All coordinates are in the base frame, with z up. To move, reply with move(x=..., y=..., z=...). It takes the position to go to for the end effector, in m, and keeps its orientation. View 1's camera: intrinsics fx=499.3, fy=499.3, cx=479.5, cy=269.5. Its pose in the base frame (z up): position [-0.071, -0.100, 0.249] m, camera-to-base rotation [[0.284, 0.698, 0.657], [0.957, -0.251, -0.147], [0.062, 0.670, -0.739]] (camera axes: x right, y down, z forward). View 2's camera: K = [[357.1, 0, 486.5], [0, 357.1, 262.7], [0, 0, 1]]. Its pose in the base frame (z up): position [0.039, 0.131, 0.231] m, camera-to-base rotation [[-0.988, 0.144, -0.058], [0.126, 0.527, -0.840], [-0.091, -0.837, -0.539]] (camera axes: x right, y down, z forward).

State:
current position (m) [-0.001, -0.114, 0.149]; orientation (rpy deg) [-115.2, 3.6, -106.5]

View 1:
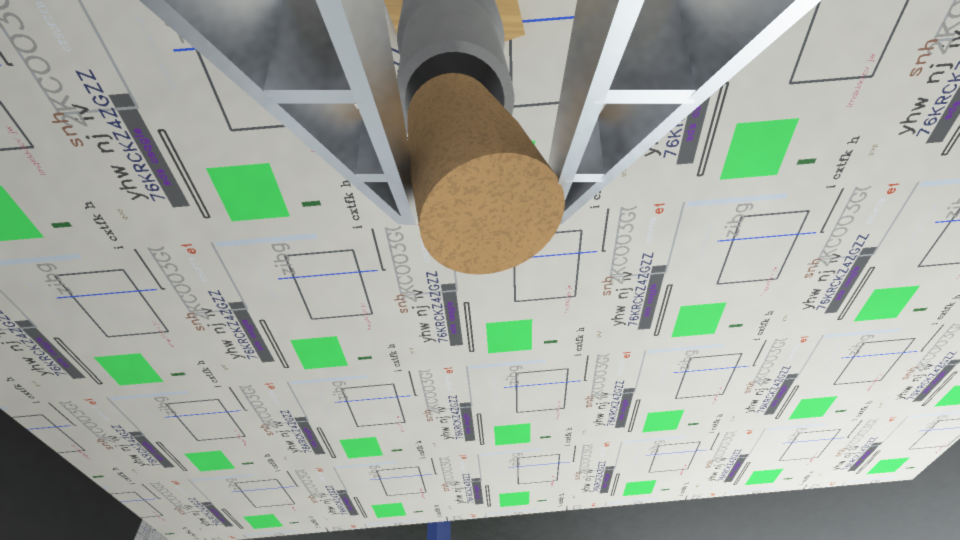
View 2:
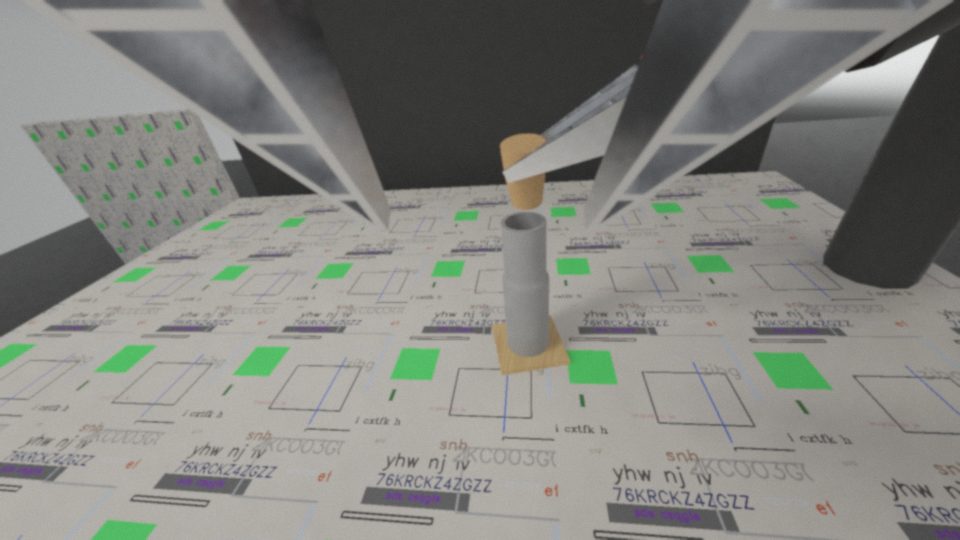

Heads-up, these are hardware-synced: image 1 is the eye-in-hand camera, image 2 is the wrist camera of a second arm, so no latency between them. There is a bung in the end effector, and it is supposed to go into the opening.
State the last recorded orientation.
[-115.2, 3.6, -106.5]

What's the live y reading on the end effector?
-0.114

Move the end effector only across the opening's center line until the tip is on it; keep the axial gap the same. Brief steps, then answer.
Now at [-0.001, -0.114, 0.149]
Move by [0.004, 0.000, 0.000]
x: -0.001 + 0.004 = 0.003
y: -0.114 + 0.000 = -0.114
z: 0.149 + 0.000 = 0.149
So: move(x=0.003, y=-0.114, z=0.149)
